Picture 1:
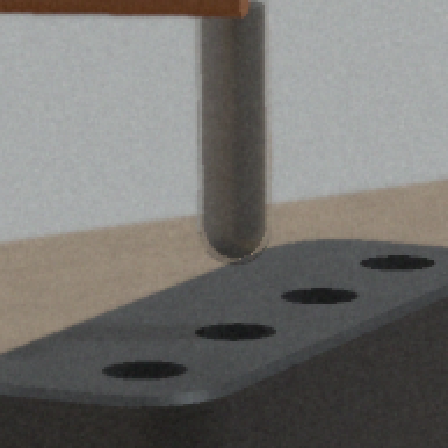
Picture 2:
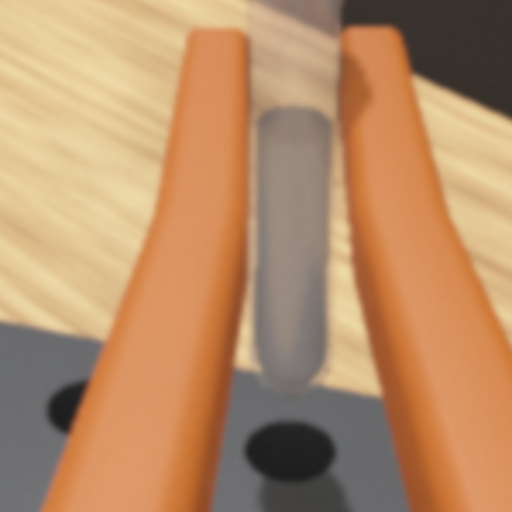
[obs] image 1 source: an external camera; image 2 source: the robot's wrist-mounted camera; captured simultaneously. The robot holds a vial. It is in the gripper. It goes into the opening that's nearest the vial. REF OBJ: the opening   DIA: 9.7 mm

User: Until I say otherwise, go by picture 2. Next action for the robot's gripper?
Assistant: It's lined up and straight, so guide it straight in.
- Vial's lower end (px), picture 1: [235, 264]
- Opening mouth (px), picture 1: [235, 331]
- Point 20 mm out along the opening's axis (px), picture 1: [233, 166]
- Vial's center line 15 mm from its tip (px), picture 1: [233, 139]
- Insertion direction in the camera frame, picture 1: [-0.02, 0.98, 0.19]
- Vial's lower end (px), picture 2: [290, 386]
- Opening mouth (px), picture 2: [290, 450]
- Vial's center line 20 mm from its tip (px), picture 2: [292, 221]
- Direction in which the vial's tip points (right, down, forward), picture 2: [0.00, 0.92, 0.39]
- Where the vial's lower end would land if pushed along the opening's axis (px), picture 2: [290, 450]
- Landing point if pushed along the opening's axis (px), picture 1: [236, 331]

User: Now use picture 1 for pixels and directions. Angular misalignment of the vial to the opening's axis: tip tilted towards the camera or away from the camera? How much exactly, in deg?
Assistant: 0°
